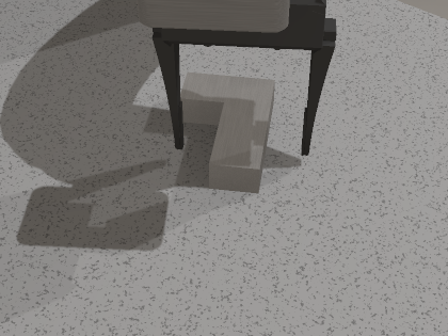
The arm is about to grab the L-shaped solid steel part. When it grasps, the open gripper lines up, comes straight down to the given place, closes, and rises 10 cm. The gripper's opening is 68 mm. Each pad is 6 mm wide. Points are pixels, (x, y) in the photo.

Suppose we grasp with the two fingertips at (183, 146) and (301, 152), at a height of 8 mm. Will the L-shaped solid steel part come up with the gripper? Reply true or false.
true
